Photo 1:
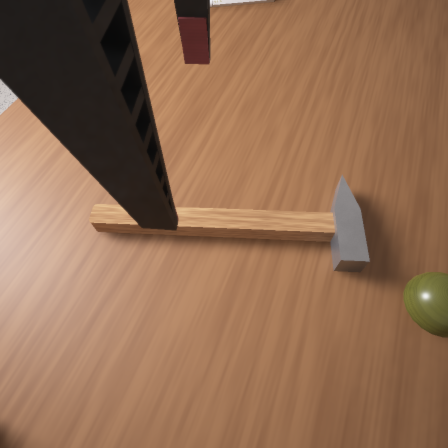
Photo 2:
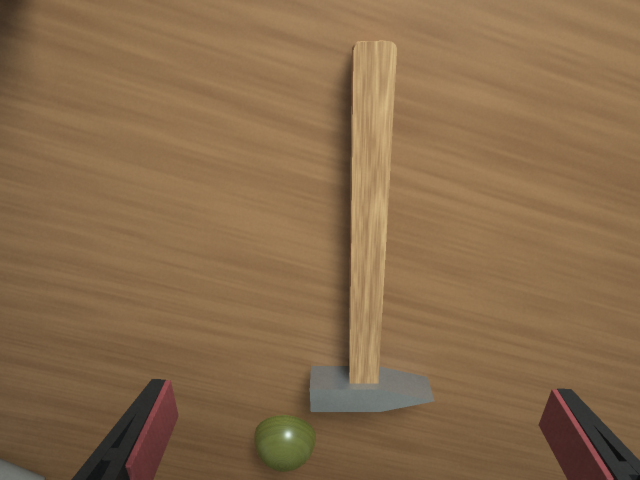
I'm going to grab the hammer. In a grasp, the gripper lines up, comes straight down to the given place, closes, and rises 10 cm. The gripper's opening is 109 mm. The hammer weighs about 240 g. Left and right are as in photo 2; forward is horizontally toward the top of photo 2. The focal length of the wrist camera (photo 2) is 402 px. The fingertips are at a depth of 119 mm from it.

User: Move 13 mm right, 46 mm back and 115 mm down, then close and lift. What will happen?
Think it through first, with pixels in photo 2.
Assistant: Open fingertips: (274, 298) and (455, 302)
Their height above the table: 6 mm
Way in: clear.
The fingers overlap it by 9 mm from their tips.
Width at the pads: 18 mm
Once gripped, the pads press on it head-on.
Weight: about 240 g
Center of mass: (359, 371), 54 mm horizontally from the middle of where it's gripped
The pads can hold that.
Answer: It's held firmly, and lifts cleanly.

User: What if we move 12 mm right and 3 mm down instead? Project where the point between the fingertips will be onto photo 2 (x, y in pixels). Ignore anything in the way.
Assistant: (396, 395)

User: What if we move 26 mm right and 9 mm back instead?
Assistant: (442, 423)
